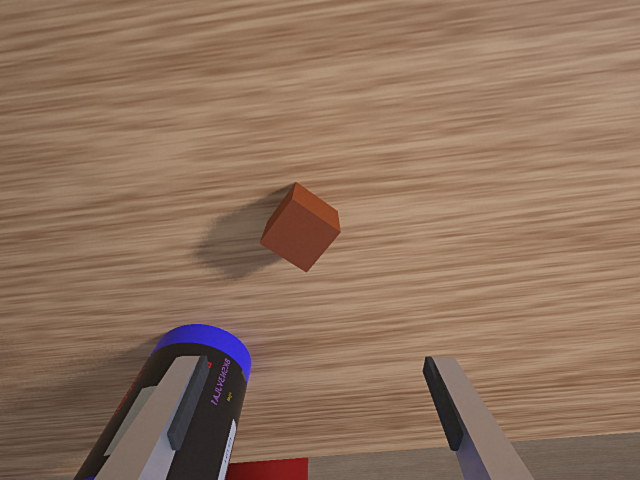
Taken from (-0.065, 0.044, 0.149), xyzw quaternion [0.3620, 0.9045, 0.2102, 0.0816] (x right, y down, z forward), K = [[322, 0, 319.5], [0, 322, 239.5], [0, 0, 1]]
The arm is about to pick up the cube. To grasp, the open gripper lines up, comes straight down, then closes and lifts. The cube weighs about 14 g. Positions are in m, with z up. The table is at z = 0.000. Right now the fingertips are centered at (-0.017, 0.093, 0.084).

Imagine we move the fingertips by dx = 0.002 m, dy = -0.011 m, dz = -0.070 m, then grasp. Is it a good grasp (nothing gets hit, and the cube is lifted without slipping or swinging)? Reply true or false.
true

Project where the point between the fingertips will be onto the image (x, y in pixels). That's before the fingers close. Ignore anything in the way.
(298, 233)
